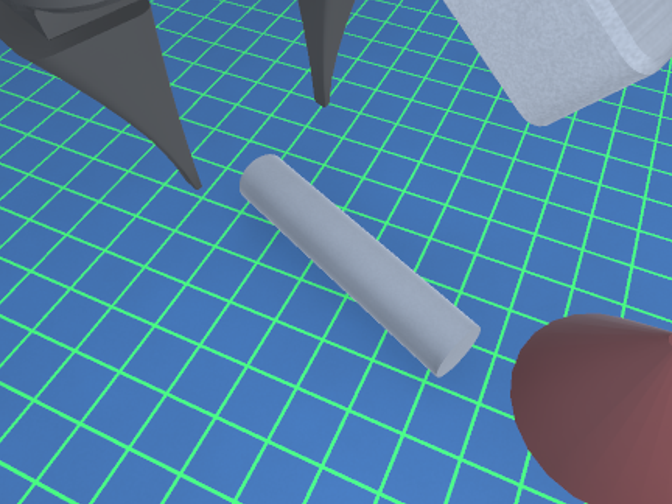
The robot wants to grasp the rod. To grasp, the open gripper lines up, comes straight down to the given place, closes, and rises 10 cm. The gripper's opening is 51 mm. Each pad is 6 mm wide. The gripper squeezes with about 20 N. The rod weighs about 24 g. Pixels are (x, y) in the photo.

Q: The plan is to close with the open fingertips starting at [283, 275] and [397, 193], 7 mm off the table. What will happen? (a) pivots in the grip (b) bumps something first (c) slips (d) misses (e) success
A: e
